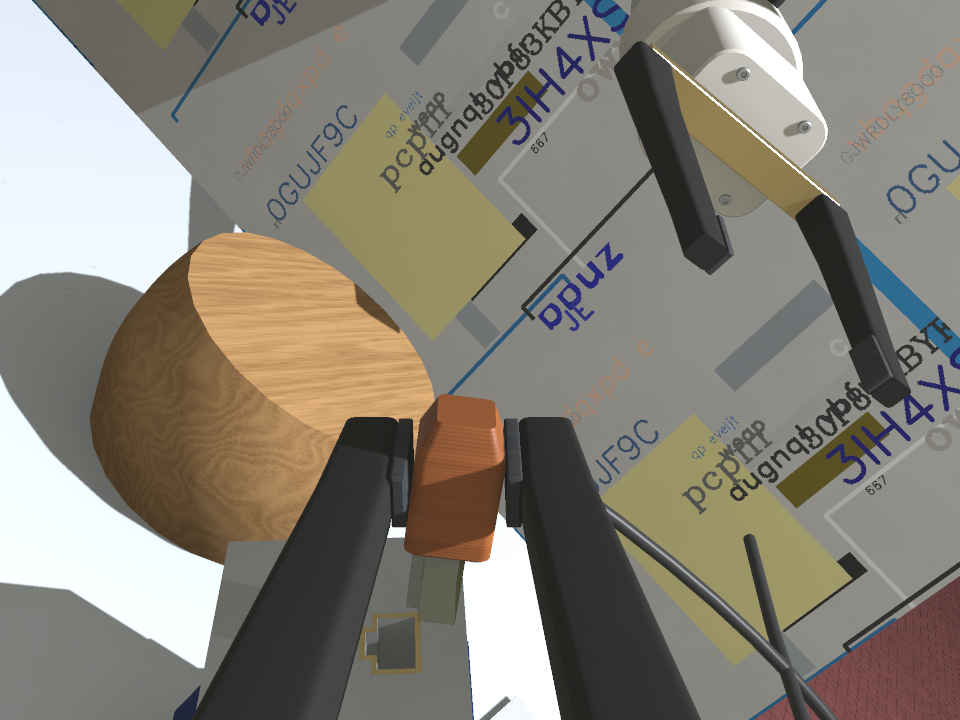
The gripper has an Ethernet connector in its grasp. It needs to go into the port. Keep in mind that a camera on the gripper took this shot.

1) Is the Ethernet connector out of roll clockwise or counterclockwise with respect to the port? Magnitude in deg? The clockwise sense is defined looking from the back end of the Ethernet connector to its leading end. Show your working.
Across its leading end, its midline runs from (412, 599) to (461, 605)
Matched to the port, that would run from (412, 600) to (461, 603)
So it's rolled about 5° clockwise
Answer: Clockwise, 5 deg
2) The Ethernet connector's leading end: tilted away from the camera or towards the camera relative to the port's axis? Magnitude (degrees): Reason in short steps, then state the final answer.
If it were straight, the Ethernet connector would be seen about 42° from end-on
It's seen about 51° from end-on
Its back end leans 51 - 42 = 9° away from the camera, so its leading end points towards the camera
Answer: Towards, 9 deg
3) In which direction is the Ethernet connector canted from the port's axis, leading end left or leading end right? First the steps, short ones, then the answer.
Leading end at (437, 602)
30 mm back along its center line: (459, 460)
If it were straight, that would be at (438, 476)
The difference has a component of 21.7 px right
At about 6.05 px/mm, that's 21.7 / 6.05 = 3.6 mm
Its back end leans asin(3.6 / 30) = 7° that way, so its leading end points left
Answer: Left
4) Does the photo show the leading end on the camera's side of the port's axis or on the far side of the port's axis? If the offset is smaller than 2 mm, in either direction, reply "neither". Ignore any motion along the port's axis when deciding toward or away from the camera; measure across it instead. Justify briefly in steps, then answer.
Leading end at (437, 602), port at (396, 642)
Gap along the axis ≈ 11.7 mm
Pushed straight in, it lands at (436, 645)
Its miss has a component of 3.7 px towards the camera
Scale that way ≈ 4.28 px/mm
Offset = 3.7 / 4.28 = 0.9 mm
Answer: neither
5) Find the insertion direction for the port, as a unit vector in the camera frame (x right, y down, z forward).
[-0.03, 0.82, 0.57]
